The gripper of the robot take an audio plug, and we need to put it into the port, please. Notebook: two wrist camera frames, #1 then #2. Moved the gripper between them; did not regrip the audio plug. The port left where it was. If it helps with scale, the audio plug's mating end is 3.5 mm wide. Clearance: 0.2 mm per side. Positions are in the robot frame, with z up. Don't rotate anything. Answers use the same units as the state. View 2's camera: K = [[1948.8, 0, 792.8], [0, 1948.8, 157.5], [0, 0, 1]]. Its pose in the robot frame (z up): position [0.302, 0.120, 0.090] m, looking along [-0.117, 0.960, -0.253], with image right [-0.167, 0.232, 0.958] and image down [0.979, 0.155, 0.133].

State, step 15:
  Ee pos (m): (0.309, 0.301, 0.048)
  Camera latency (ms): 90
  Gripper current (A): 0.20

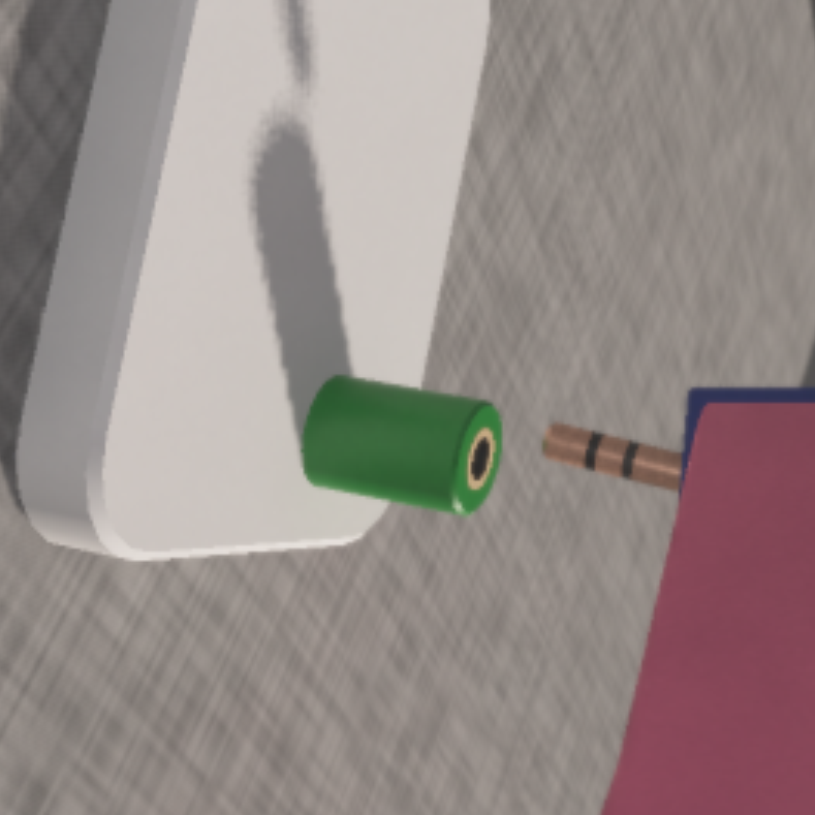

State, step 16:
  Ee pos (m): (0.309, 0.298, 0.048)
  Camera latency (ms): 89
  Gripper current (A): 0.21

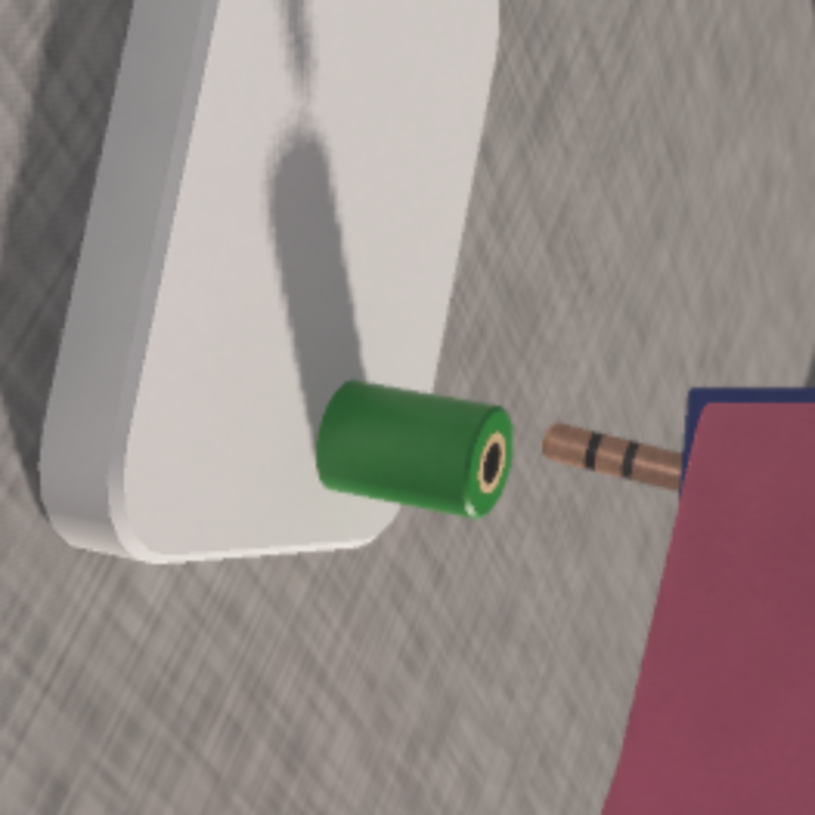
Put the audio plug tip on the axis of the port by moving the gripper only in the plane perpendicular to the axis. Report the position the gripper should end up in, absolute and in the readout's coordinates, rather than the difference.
(0.312, 0.296, 0.048)
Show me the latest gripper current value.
0.21 A
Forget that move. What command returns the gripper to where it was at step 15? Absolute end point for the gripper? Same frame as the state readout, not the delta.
(0.309, 0.301, 0.048)
